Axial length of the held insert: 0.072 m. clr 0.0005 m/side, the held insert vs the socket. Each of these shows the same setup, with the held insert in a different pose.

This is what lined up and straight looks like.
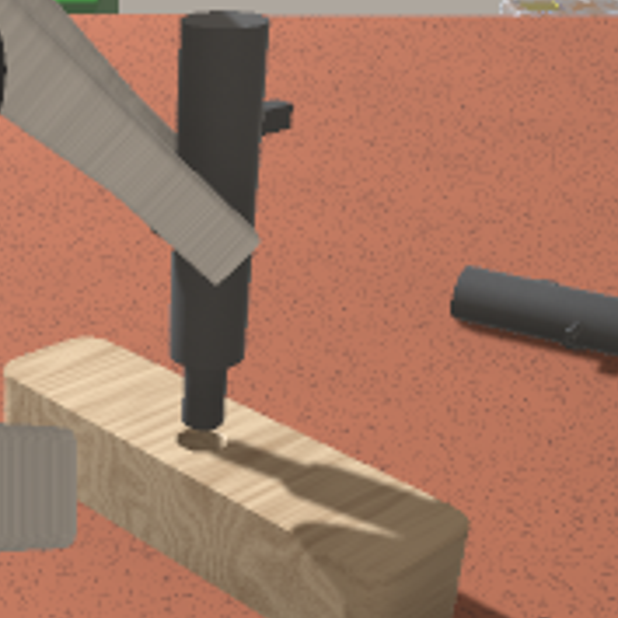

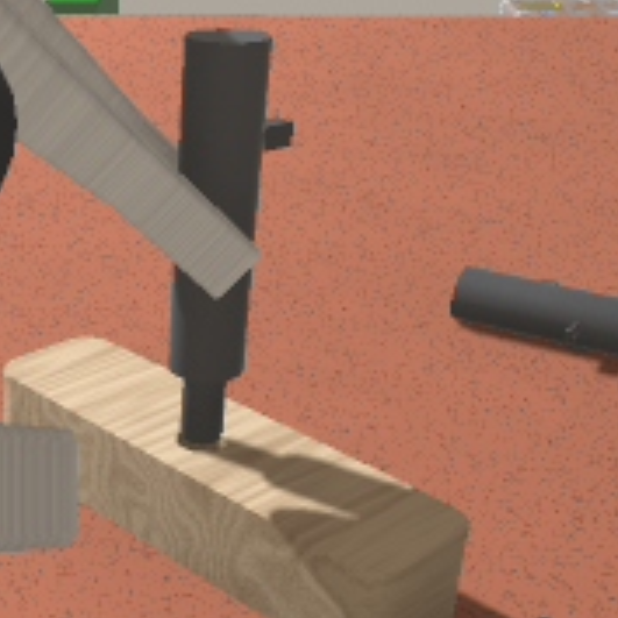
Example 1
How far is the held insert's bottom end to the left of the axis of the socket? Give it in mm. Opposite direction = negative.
0

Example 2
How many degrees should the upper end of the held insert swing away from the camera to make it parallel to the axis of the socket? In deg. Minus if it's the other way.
-2

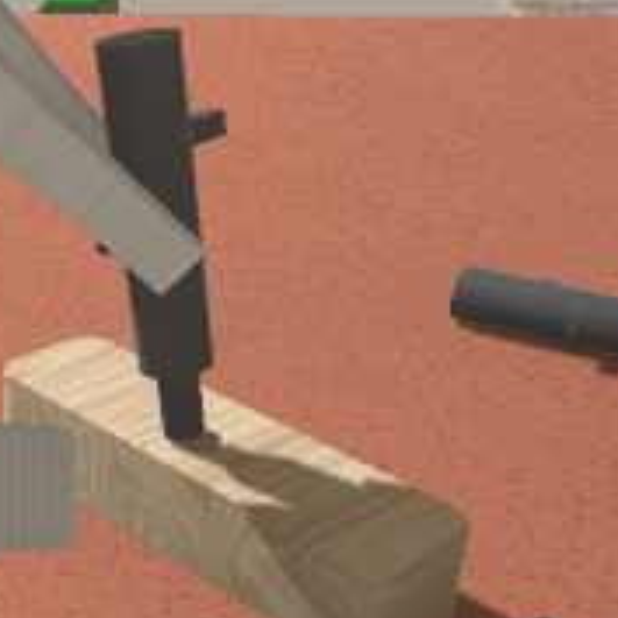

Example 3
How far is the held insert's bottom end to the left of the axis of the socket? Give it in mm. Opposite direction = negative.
3

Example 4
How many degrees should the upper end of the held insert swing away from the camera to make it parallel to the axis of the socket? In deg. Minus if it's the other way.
-2

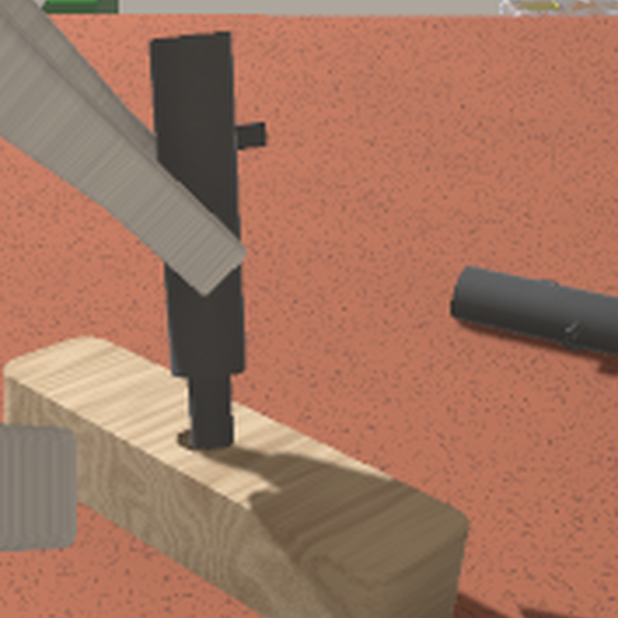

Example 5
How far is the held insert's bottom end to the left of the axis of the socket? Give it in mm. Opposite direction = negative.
-2

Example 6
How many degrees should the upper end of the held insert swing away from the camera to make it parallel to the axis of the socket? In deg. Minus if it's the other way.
-14

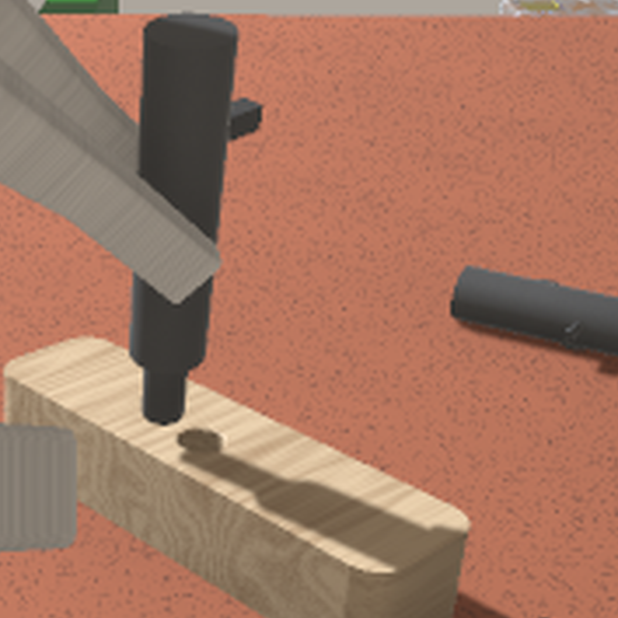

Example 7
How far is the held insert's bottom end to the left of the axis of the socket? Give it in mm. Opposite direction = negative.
7

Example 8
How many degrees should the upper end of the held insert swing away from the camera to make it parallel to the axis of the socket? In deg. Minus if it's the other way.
10
